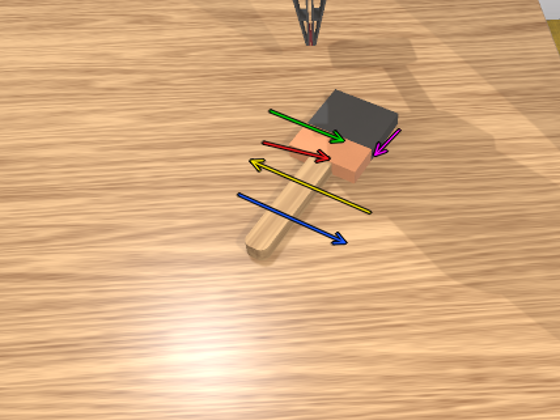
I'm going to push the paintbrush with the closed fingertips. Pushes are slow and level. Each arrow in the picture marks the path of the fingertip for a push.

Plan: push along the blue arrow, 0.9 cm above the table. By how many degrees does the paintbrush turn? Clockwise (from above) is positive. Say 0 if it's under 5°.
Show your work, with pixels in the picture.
The push goes from (239, 194) to (344, 242).
In the picture, it goes mostly right.
The center of mass is at (326, 158).
The push's line passes below the center of mass.
Pushing right, below the center of mass, turns it counterclockwise.
Answer: -35
